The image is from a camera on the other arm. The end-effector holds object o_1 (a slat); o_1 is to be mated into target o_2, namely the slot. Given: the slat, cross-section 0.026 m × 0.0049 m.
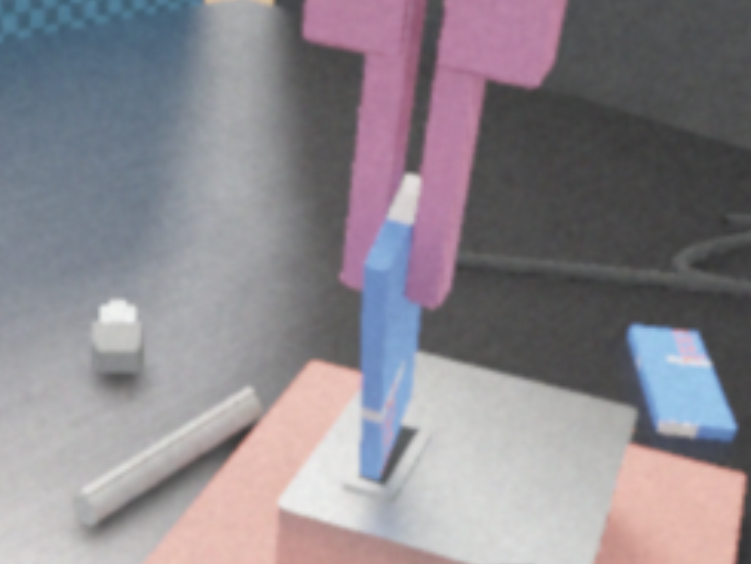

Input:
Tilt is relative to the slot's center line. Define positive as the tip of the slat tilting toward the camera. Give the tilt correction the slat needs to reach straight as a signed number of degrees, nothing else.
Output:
22
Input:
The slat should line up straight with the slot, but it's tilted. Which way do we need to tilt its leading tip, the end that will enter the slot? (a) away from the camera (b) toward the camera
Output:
b
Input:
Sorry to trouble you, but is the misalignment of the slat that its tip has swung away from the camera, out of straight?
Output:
Yes
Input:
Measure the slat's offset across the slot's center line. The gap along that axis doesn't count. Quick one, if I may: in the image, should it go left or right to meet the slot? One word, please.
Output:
right
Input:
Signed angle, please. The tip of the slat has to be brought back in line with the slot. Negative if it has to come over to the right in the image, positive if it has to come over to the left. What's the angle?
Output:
2°
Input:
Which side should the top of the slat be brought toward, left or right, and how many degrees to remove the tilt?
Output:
Right, 2°
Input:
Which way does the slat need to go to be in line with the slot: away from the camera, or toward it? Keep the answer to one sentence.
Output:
It needs to go away from the camera.
